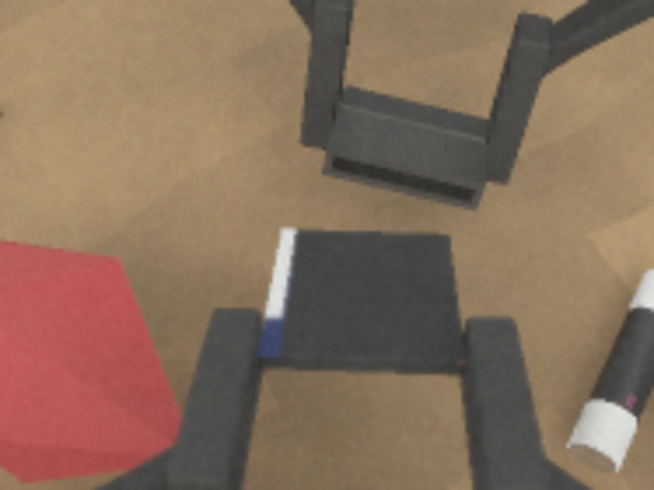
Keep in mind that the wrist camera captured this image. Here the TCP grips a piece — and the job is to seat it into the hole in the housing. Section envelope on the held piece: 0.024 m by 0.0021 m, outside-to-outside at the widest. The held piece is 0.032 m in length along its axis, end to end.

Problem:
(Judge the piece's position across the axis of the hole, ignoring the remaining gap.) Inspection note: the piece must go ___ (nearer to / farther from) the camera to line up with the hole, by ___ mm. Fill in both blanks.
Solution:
Farther from, 6.7 mm

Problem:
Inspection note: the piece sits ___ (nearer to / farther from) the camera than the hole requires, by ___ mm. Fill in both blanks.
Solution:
Nearer to, 6.7 mm

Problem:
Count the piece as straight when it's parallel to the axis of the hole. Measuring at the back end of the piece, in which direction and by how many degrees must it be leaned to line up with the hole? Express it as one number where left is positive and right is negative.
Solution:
+5°

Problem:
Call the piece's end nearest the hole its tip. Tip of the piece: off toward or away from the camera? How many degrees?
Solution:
Away, 9°

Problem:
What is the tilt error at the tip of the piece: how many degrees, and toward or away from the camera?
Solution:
9° away from the camera

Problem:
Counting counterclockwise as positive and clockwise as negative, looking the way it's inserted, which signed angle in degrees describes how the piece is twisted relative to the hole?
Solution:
11°

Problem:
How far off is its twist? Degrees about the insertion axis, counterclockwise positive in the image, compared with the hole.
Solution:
+11

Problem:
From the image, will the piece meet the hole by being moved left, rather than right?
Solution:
No

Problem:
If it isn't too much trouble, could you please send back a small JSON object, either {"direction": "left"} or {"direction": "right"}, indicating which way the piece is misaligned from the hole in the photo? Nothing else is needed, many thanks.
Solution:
{"direction": "left"}
